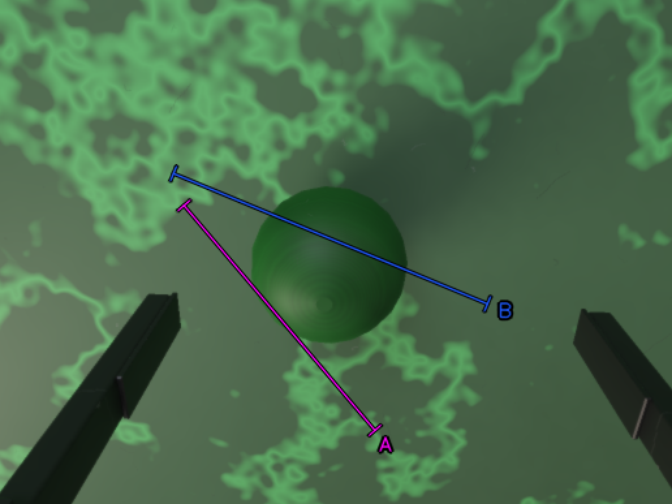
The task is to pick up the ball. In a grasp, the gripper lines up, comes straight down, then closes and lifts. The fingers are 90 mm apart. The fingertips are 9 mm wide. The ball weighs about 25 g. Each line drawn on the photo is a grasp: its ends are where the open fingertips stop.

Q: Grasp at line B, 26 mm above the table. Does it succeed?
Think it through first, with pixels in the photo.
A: Open fingertips: [173, 173] and [487, 303]
Way in: clear.
The fingers overlap it by 16 mm from their tips.
Width at the pads: 39 mm
Once gripped, the pads press on it about 20° from head-on.
Weight: about 25 g
Center of mass: [329, 263], 9 mm horizontally from the middle of where it's gripped
The pads can hold that.
Answer: Yes
